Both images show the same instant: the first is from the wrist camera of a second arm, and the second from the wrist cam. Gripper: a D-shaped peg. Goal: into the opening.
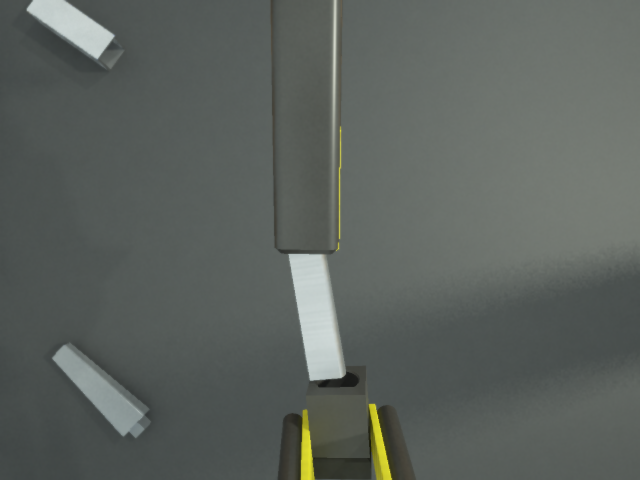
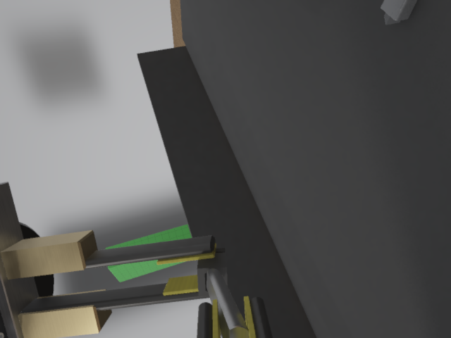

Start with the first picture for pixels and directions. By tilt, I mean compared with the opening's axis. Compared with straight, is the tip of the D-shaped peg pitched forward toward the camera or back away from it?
The tip is pitched forward toward the camera.
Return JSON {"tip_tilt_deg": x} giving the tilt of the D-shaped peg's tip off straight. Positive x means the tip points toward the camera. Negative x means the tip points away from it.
{"tip_tilt_deg": 9.9}
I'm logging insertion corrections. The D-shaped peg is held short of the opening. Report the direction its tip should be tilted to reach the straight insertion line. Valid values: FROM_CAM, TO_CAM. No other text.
FROM_CAM
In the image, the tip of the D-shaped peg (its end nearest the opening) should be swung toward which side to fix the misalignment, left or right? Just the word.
left
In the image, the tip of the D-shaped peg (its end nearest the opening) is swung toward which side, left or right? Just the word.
right
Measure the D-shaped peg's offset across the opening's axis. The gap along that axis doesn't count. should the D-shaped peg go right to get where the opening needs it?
yes
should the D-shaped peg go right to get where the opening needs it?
yes
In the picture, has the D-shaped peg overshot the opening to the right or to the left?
It has overshot to the left.
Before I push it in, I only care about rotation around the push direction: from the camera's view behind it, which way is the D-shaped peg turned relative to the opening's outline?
Clockwise
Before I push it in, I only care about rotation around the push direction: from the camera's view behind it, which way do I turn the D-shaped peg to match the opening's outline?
Counterclockwise
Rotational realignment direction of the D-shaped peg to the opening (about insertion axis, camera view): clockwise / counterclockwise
counterclockwise
